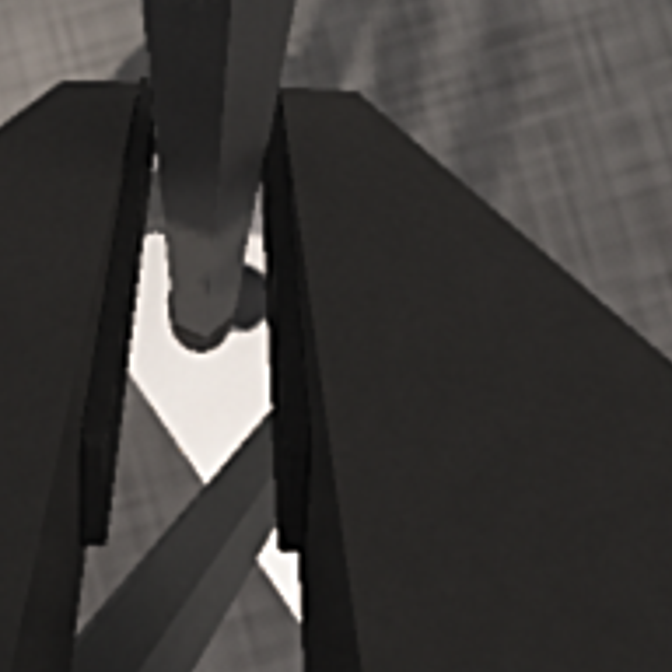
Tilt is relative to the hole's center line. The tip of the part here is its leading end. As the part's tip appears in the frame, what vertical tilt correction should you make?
Tip tilted up
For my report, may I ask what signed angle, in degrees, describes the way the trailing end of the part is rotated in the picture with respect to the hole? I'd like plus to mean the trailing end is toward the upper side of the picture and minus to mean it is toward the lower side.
+14.9°
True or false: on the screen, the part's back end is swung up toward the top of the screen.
True
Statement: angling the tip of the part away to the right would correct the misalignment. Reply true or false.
true
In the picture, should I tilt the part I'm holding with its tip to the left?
No
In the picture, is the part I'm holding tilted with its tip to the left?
Yes
